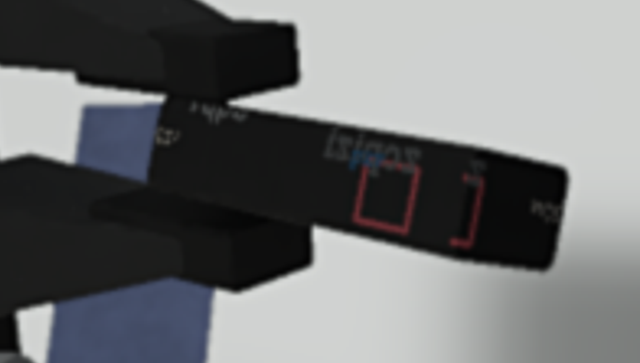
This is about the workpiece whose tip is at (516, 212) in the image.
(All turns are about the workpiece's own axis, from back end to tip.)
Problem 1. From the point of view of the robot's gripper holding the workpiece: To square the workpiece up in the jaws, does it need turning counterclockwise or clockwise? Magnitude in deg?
Clockwise, 20°

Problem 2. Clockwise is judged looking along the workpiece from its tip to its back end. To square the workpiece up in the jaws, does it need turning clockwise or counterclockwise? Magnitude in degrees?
Counterclockwise, 20°

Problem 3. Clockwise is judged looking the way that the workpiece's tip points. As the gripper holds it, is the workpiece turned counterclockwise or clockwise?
Counterclockwise
